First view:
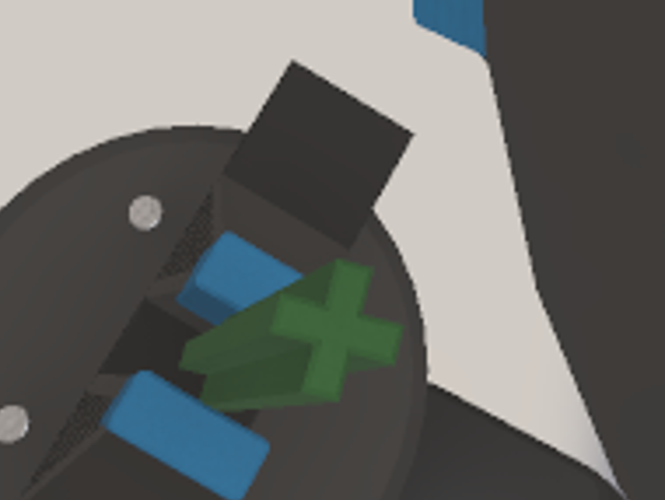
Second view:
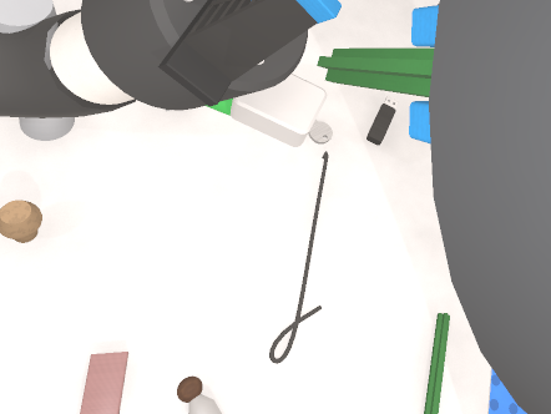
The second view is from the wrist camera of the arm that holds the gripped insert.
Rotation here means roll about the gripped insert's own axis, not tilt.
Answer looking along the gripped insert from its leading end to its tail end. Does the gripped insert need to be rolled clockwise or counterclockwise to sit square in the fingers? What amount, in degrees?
clockwise, 15°
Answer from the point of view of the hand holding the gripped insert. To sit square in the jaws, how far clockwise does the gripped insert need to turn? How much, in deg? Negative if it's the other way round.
-15
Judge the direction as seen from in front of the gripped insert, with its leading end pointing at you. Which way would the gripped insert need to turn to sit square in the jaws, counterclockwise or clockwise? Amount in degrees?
clockwise, 15°
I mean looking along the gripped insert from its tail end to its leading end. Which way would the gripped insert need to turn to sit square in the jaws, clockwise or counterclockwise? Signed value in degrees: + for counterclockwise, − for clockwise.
15
